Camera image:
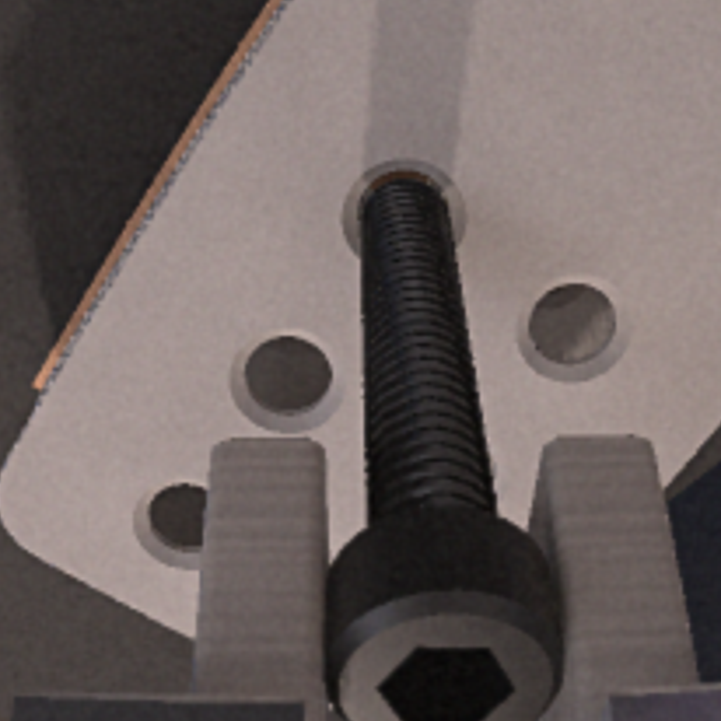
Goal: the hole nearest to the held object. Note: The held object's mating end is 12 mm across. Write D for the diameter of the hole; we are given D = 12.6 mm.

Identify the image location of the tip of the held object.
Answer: x=404, y=217
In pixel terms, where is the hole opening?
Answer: x=404, y=218
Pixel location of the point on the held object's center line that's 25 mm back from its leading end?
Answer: x=413, y=314
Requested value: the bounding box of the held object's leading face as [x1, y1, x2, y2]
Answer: [360, 177, 448, 255]
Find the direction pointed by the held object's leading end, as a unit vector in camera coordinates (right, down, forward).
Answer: [-0.01, -0.56, 0.83]
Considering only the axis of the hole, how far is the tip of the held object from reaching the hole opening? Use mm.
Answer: 1.8 mm
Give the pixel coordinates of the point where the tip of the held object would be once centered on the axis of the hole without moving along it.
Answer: x=404, y=223
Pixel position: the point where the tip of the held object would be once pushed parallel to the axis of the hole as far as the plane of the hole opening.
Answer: x=403, y=212
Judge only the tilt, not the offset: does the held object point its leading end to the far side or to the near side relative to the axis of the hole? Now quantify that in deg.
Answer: 8° to the near side
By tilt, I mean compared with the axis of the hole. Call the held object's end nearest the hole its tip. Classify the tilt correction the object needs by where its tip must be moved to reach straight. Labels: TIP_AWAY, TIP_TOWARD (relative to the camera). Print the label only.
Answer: TIP_AWAY
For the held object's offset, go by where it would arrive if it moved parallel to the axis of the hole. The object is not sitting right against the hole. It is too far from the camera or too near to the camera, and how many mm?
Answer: Too near to the camera, by 0.9 mm.
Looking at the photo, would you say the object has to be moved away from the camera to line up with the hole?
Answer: Yes
